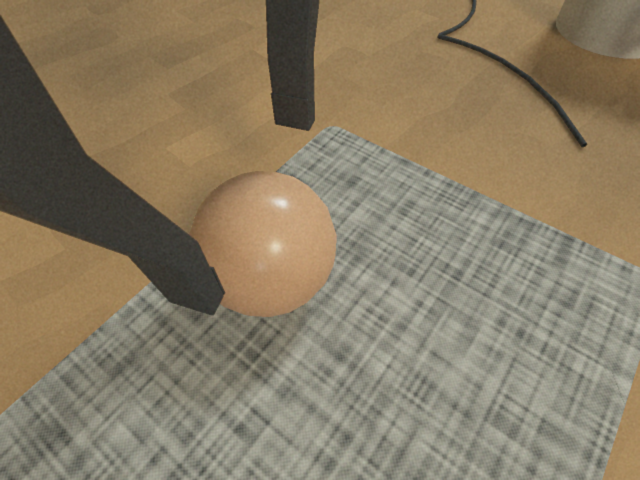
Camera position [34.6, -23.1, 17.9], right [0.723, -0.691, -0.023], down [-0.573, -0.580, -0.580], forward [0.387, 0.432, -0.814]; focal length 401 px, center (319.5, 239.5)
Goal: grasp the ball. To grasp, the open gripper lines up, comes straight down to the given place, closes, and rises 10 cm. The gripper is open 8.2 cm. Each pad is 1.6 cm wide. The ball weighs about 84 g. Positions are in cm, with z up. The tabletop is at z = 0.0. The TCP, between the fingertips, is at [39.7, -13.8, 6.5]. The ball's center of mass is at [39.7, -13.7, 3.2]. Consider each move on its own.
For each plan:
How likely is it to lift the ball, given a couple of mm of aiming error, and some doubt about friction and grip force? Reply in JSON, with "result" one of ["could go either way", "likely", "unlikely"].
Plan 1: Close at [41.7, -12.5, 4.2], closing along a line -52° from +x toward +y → {"result": "could go either way"}
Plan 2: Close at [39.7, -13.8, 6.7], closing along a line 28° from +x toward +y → {"result": "unlikely"}
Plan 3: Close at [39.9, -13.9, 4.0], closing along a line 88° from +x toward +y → {"result": "likely"}
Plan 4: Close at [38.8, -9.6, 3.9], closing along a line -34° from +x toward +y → {"result": "unlikely"}
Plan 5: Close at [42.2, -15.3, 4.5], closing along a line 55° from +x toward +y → {"result": "unlikely"}
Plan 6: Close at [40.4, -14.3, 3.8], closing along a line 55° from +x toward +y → {"result": "likely"}
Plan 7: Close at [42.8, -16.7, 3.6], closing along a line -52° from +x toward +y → {"result": "unlikely"}
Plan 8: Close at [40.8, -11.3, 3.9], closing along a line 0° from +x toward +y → {"result": "unlikely"}
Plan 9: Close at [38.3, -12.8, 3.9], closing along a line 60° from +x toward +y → {"result": "likely"}
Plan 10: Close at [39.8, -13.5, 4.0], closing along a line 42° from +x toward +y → {"result": "likely"}
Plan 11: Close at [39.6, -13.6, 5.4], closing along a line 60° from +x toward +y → {"result": "unlikely"}
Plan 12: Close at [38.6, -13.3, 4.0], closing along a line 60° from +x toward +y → {"result": "likely"}
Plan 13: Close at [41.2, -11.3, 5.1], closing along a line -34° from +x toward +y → {"result": "unlikely"}
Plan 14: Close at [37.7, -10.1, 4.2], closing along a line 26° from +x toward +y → {"result": "unlikely"}
